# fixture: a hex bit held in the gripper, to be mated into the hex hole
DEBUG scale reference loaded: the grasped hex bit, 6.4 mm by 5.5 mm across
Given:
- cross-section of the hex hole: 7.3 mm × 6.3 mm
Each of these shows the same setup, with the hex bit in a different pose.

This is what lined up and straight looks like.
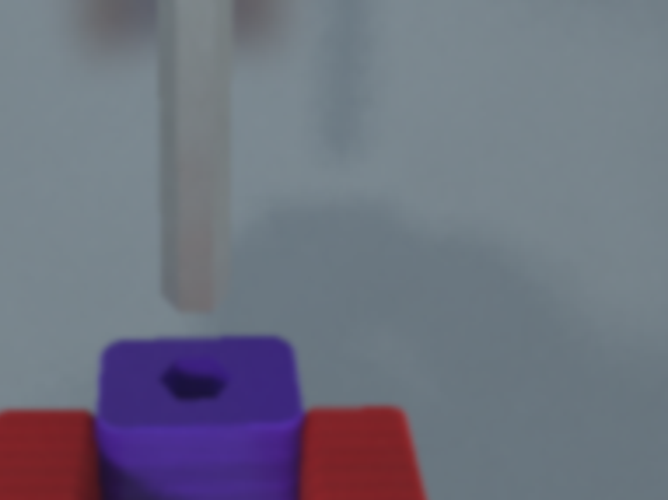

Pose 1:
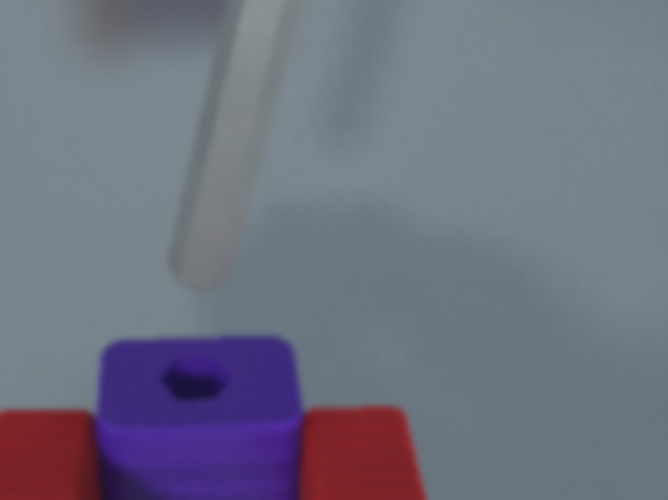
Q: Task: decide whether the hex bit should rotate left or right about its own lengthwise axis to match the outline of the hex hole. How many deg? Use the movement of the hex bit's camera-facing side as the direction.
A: 10.3° right
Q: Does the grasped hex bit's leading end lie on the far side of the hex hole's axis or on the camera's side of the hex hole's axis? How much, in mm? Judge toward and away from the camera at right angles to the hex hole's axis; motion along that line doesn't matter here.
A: 1.9 mm to the far side
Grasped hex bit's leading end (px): [197, 274]
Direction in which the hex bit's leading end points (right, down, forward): [-0.22, 0.91, 0.36]
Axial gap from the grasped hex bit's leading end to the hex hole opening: 10.5 mm

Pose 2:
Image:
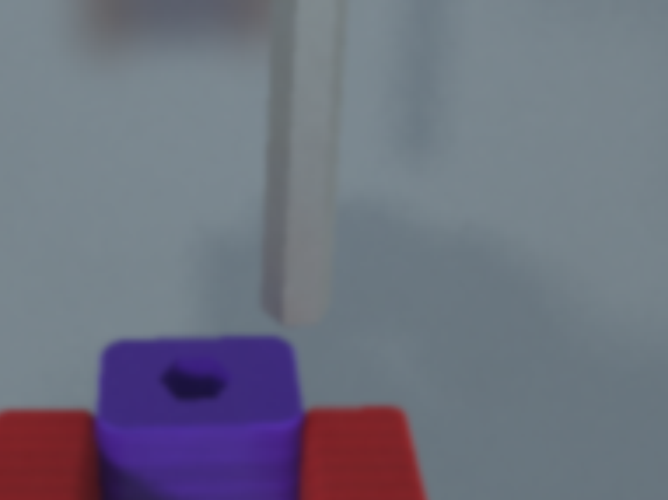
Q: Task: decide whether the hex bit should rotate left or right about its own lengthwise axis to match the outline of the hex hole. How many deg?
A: 3.5° left
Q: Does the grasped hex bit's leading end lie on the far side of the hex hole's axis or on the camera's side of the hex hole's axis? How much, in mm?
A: 2.9 mm to the camera's side
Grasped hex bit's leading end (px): [295, 310]
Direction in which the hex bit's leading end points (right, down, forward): [-0.03, 0.93, 0.37]
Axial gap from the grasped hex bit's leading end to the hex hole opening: 10.0 mm

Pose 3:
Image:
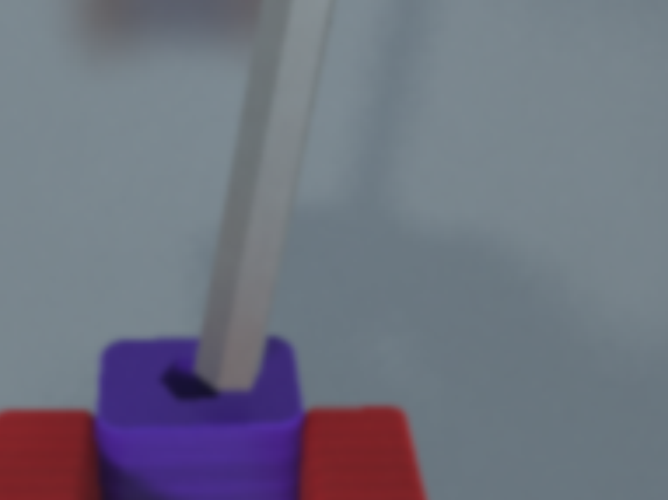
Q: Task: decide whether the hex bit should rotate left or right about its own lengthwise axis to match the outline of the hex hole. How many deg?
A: 10.6° left
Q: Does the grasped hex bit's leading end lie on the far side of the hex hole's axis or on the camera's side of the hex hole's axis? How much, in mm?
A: 3.2 mm to the camera's side
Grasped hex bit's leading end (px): [226, 373]
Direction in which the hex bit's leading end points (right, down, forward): [-0.17, 0.92, 0.35]
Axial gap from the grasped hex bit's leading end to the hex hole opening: 3.0 mm

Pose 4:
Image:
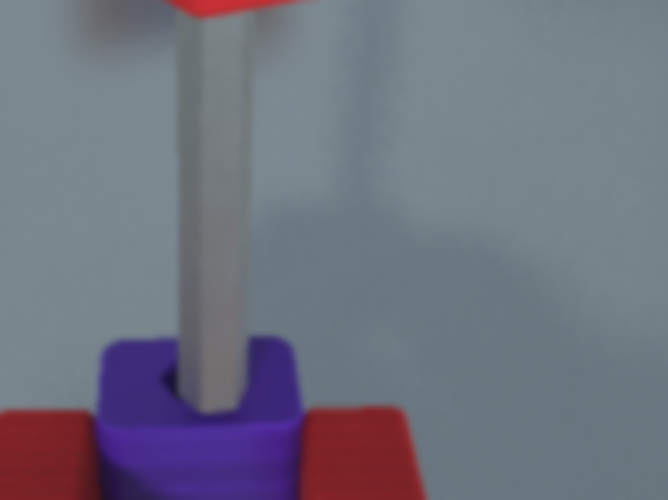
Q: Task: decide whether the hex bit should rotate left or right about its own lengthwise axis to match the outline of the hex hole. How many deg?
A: 7.9° left
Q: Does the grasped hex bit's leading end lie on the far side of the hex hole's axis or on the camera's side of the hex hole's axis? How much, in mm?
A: 3.7 mm to the camera's side
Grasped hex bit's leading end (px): [212, 393]
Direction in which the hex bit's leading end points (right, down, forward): [-0.02, 0.90, 0.44]
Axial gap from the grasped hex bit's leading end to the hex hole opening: 1.1 mm

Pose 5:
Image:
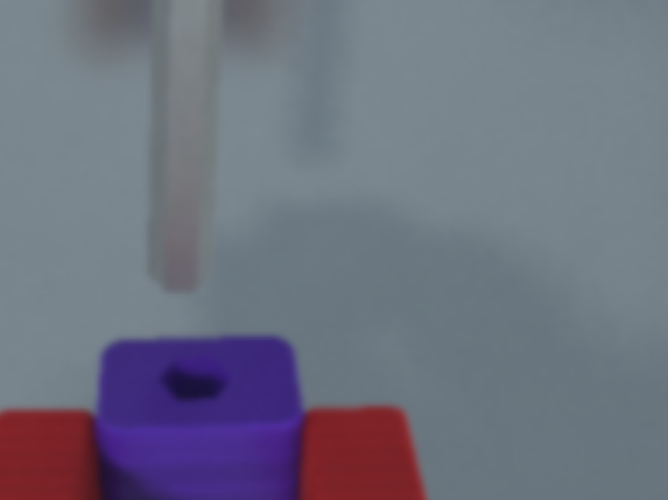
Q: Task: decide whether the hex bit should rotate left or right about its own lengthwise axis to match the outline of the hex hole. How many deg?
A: 1.0° left
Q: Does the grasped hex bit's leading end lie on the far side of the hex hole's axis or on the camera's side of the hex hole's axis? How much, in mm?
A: 6.6 mm to the far side
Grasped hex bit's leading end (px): [179, 277]
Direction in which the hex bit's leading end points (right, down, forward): [-0.05, 0.93, 0.38]
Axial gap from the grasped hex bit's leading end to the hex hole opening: 7.0 mm

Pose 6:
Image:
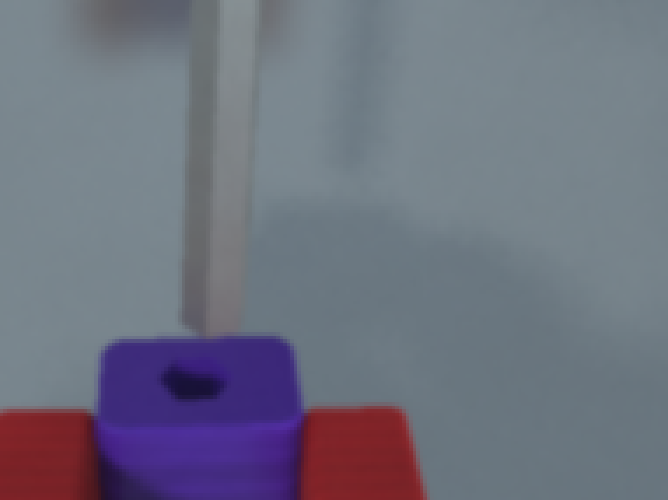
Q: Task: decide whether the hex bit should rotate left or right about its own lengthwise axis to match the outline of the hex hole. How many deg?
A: 15.8° left
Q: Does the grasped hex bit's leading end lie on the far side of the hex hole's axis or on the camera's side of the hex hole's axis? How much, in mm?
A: 0.5 mm to the camera's side
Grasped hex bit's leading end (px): [213, 321]
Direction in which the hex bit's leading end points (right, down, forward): [-0.05, 0.91, 0.40]
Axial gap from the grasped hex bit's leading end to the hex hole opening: 6.9 mm

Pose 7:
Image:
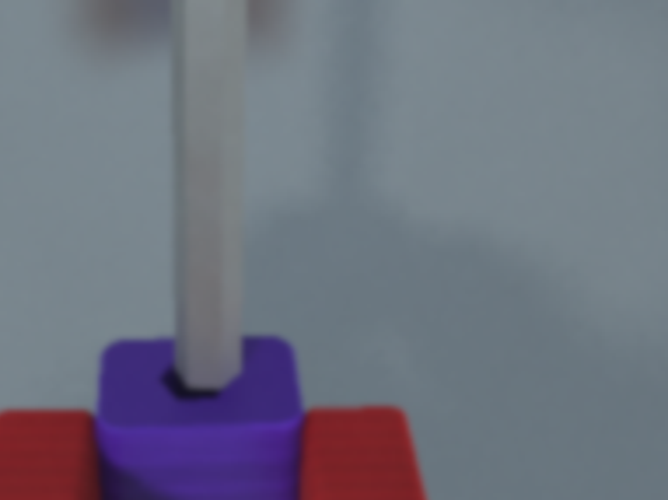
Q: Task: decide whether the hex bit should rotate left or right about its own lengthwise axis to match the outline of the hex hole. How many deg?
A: 8.7° right
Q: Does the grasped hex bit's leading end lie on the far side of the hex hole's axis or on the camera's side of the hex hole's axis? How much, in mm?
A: 0.5 mm to the camera's side
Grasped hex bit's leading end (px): [207, 372]
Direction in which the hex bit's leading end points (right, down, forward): [-0.01, 0.92, 0.39]
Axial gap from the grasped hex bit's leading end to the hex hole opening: 1.1 mm
